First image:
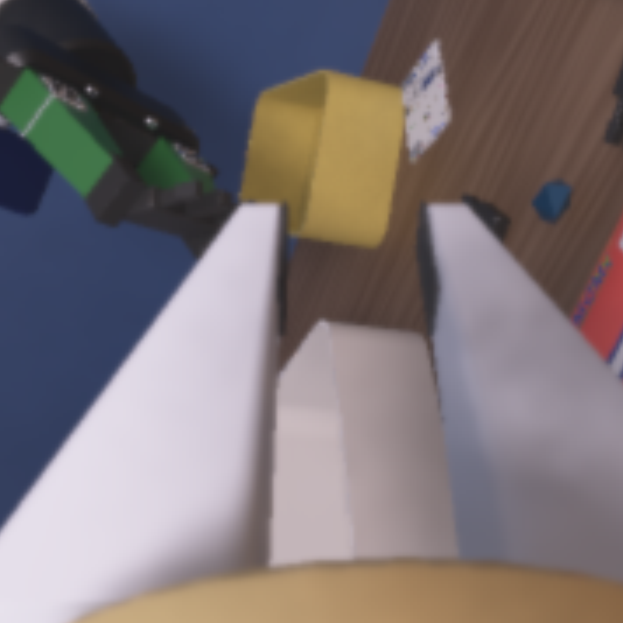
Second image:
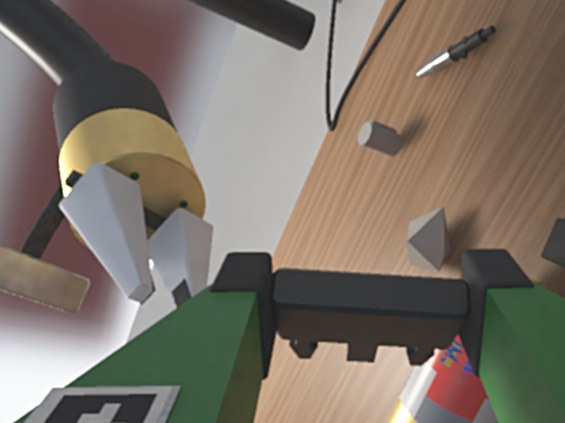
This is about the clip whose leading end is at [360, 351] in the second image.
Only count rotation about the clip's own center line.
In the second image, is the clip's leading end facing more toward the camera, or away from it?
away
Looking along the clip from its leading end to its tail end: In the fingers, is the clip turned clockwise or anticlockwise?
anticlockwise
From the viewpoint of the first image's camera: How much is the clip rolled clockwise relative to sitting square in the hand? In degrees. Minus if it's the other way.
-4.2
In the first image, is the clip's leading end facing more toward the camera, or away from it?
toward
